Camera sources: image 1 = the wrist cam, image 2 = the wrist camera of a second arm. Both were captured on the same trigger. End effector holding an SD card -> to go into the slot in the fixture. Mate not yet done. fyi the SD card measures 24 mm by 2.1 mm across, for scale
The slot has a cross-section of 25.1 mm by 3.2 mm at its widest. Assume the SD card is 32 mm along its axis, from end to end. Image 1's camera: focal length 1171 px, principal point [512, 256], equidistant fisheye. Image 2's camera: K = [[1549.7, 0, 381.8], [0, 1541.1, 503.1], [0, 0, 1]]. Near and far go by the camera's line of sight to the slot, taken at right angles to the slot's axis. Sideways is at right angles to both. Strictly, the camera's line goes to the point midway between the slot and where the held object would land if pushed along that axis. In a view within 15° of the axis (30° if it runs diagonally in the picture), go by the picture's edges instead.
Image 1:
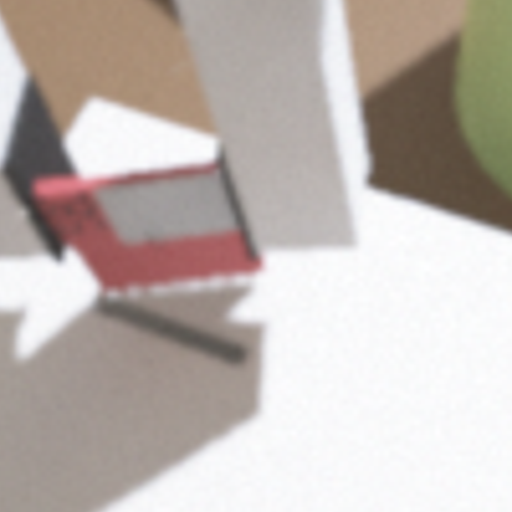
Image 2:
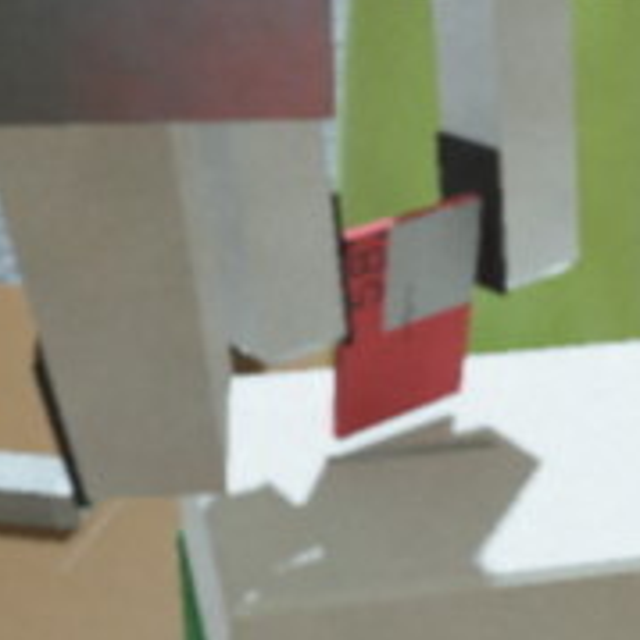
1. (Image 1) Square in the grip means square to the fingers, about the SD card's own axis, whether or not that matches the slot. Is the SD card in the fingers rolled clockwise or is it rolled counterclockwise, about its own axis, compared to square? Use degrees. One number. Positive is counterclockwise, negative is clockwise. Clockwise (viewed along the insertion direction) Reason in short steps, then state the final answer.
Across its bottom, its midline runs from [102, 287] to [267, 267]
Square in the fingers, that would run from [103, 277] to [267, 277]
So it's rolled about 7° counterclockwise
Final answer: +7

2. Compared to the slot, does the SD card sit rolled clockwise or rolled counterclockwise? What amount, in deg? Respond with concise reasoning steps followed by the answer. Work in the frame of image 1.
Across its bottom, its midline runs from [102, 287] to [267, 267]
Matched to the slot, that would run from [111, 249] to [260, 306]
So it's rolled about 28° counterclockwise
Final answer: counterclockwise, 28°

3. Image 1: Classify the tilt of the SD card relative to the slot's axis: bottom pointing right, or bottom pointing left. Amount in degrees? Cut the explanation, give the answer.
right, 3°

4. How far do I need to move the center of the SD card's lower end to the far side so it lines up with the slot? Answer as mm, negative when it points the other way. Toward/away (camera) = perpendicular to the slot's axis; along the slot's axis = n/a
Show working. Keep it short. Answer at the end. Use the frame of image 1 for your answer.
Image 1: bottom at [184, 277], slot at [166, 328]
Image 2: bottom at [397, 415], slot at [410, 451]
Let g be the gap along the axis, d the offset away from image 1's camera, and s the offset to the right in image 1
s ≈ 5.0 mm
In image 1 it looks 5.5 mm out along the axis: 0.47 g + 0.88 d - 0.03 s = 5.5
In image 2 it looks 5.3 mm out along the axis: 0.89 g + 0.23 d + 0.39 s = 5.3
Solving: g = 2.4 mm, d = 5.1 mm
Final answer: -5.1

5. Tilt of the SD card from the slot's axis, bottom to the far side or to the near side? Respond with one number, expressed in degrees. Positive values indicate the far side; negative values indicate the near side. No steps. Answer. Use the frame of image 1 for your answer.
+6

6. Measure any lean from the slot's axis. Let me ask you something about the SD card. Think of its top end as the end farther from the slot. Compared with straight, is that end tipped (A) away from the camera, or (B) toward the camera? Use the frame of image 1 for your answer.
B

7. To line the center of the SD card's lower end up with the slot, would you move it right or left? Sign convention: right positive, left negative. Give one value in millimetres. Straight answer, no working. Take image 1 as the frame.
-5.0

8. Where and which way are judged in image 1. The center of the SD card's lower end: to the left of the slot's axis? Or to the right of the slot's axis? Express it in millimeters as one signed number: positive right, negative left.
+5.0
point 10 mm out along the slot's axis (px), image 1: [152, 295]
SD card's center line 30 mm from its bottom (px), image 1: [135, 184]
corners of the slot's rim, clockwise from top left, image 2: [322, 454], [491, 437], [497, 447], [326, 464]
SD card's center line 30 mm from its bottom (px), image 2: [411, 228]
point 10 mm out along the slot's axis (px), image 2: [411, 388]
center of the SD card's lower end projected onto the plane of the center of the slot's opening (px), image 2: [397, 429]
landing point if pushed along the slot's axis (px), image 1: [187, 285]

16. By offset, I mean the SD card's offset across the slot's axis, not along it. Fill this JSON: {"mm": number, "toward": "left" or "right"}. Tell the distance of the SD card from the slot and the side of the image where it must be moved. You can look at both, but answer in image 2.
{"mm": 1.9, "toward": "right"}

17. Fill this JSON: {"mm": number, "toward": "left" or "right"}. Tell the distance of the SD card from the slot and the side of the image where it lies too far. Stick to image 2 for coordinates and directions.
{"mm": 1.9, "toward": "left"}
